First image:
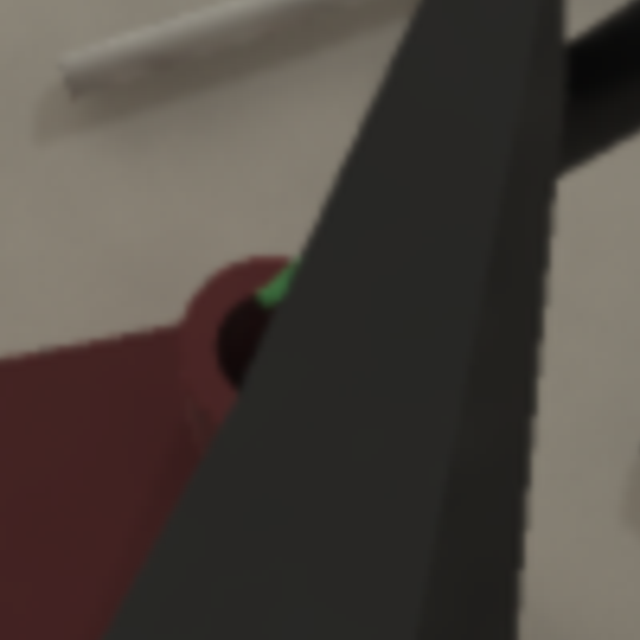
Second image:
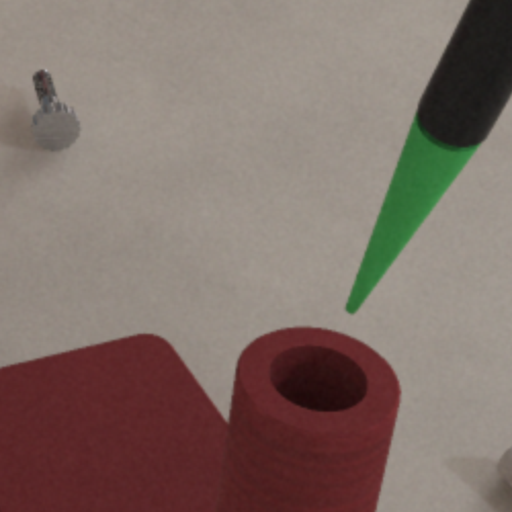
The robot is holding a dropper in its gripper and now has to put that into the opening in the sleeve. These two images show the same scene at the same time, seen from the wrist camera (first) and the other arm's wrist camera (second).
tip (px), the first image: [266, 297]
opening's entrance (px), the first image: [272, 347]
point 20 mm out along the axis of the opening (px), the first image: [278, 301]
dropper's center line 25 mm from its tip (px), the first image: [382, 225]
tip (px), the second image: [351, 308]
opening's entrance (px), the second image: [318, 377]
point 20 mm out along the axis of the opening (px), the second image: [343, 242]
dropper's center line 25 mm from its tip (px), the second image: [416, 186]
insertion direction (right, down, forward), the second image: [-0.05, 0.84, 0.54]
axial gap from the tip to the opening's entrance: 9 mm
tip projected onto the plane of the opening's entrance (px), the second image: [339, 371]
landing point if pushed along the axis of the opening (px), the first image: [264, 319]
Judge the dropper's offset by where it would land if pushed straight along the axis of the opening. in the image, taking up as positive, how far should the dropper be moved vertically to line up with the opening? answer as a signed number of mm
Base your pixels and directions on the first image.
-3 mm
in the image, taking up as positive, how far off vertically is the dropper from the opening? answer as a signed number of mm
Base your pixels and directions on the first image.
+3 mm
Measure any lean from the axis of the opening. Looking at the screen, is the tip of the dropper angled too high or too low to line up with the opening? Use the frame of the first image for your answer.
Too low
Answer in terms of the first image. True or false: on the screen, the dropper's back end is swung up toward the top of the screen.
True
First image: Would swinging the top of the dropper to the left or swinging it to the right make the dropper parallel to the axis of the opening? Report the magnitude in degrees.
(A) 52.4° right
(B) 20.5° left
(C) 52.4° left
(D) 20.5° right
B
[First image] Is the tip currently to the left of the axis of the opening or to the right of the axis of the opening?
left
